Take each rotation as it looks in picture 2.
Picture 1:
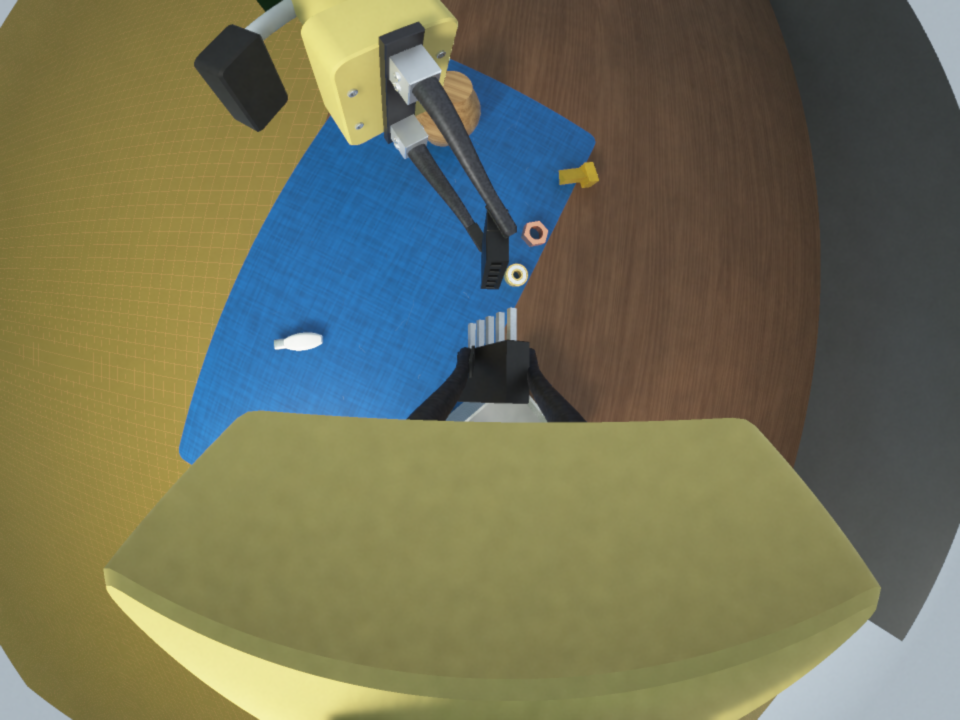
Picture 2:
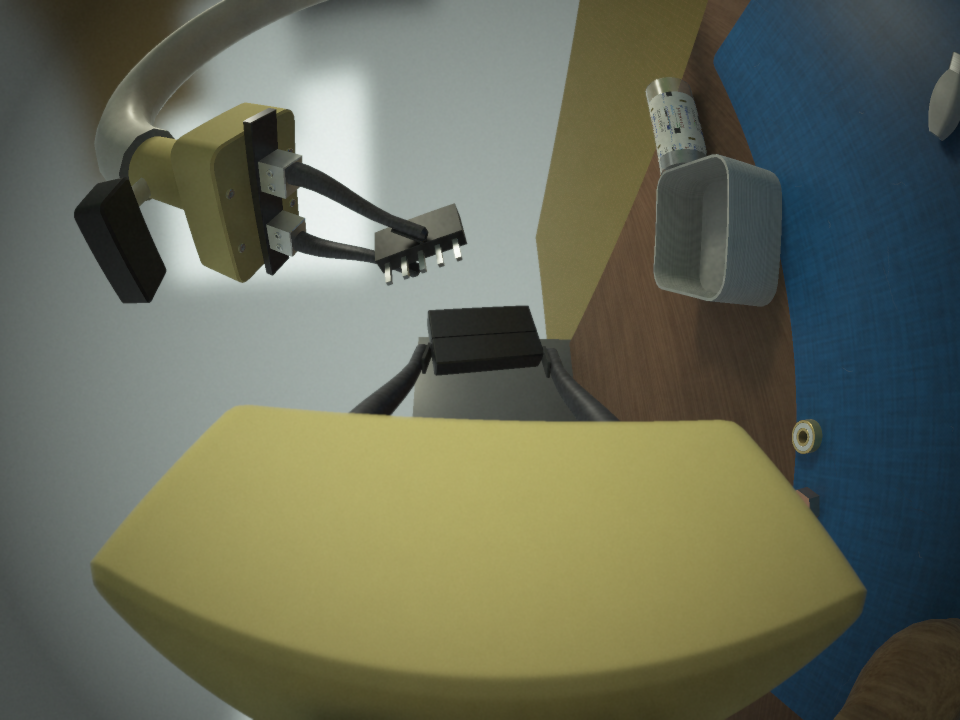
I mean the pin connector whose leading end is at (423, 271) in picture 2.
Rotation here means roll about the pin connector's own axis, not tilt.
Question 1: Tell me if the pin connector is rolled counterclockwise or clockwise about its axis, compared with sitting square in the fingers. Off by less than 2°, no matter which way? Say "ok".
Counterclockwise
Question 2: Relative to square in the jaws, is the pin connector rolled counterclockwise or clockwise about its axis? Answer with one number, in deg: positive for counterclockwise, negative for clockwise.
29.2
